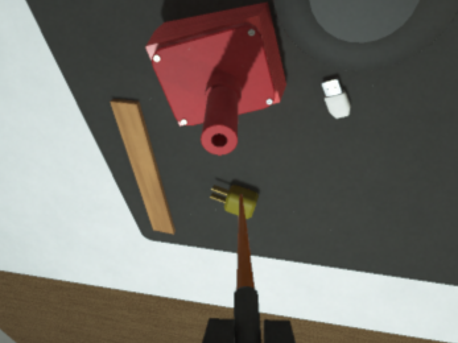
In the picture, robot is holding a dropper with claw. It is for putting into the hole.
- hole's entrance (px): (219, 140)
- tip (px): (240, 195)
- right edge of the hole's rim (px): (227, 140)
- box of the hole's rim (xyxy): [210, 133, 227, 147]
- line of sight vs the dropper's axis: 52°
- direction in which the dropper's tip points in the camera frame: [-0.04, -0.70, 0.71]
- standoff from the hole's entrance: 43 mm
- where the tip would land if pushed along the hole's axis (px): (241, 143)
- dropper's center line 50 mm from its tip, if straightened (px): (240, 288)
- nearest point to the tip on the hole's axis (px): (214, 191)
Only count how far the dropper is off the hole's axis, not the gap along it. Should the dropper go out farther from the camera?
No
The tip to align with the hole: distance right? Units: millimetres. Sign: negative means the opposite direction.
-12
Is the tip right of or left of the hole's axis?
right
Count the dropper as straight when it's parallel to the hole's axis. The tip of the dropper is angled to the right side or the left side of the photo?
It is angled to the left side.
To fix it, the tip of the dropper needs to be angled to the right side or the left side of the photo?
It needs to be angled to the right side.
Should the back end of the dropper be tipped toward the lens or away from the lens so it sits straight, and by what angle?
Toward the lens, 9°
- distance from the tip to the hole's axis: 13 mm
